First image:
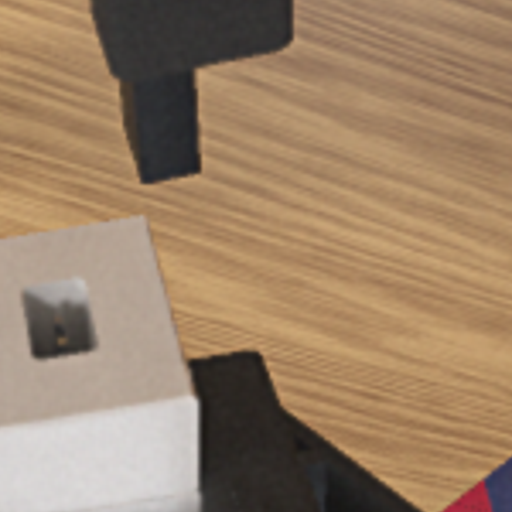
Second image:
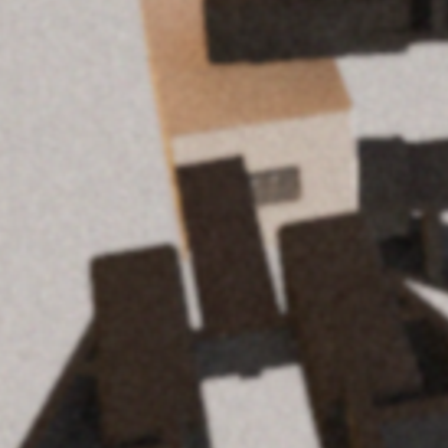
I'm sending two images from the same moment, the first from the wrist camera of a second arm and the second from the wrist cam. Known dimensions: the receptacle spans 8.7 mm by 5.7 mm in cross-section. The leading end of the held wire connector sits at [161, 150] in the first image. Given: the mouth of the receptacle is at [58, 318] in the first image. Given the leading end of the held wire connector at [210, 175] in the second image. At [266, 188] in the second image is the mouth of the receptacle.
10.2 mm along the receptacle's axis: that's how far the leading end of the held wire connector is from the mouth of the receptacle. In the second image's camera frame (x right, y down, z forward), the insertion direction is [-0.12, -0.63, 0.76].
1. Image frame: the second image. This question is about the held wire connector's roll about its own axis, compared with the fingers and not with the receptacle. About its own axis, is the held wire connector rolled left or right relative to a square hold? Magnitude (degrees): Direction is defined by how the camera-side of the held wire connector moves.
0 deg
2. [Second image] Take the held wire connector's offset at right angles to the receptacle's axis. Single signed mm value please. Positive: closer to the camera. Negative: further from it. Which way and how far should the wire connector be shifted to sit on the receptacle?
-11.3
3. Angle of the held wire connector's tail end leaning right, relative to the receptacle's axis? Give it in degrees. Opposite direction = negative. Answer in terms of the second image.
-1
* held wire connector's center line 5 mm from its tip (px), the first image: [158, 103]
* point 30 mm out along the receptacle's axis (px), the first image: [23, 24]
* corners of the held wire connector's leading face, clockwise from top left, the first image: [122, 126], [180, 114], [202, 175], [142, 188]
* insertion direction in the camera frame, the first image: [0.11, 0.63, 0.77]
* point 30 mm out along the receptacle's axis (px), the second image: [312, 354]
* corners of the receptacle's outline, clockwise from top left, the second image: [229, 174], [300, 163], [302, 201], [233, 211]
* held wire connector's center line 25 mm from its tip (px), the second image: [242, 329]
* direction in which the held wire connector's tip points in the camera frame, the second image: [-0.11, -0.66, 0.74]
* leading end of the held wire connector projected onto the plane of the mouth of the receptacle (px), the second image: [199, 125]
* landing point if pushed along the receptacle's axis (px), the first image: [165, 239]
